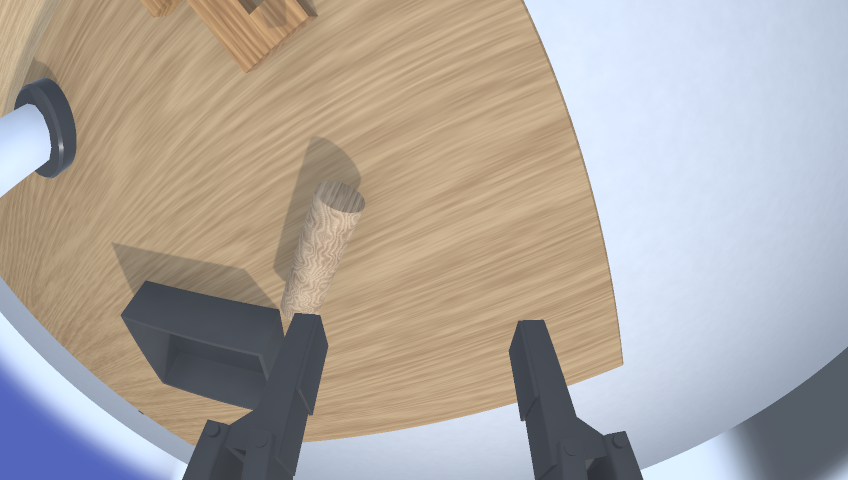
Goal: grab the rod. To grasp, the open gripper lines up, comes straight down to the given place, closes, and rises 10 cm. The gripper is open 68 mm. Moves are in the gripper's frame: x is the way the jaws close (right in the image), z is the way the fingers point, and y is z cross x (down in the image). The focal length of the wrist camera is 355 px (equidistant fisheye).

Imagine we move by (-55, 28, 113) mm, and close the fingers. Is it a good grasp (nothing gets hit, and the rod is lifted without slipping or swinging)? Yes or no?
Yes

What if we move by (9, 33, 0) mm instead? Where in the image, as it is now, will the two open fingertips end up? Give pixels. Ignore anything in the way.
(359, 380) and (517, 382)

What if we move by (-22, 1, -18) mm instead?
(255, 366) and (454, 380)
